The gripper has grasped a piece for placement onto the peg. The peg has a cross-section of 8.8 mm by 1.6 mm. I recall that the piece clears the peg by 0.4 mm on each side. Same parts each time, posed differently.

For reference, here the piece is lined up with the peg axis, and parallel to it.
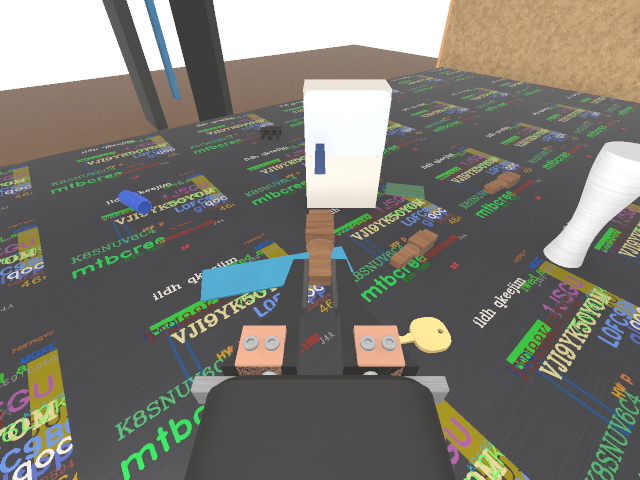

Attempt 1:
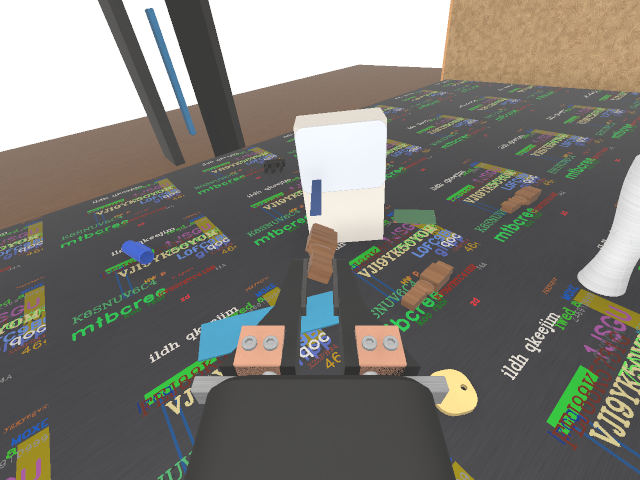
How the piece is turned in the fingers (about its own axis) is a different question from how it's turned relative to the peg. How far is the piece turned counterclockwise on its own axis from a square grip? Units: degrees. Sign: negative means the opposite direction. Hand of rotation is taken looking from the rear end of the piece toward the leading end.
-20
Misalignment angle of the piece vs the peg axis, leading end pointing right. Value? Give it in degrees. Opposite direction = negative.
2

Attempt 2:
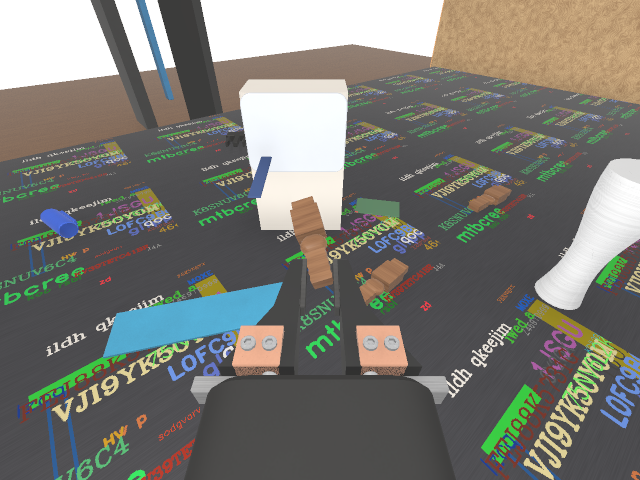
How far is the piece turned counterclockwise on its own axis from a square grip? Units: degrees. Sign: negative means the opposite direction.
13
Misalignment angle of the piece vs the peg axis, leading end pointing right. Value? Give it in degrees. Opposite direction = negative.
-15

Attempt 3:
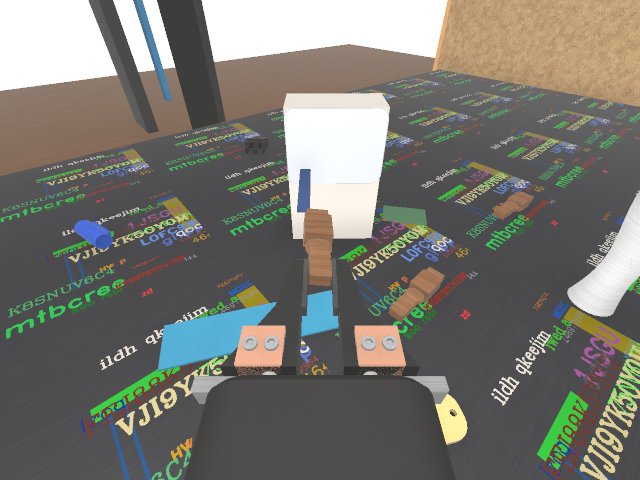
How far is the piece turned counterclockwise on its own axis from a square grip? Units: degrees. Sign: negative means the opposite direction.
-8
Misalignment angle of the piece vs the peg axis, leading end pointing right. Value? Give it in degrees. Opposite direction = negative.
-2
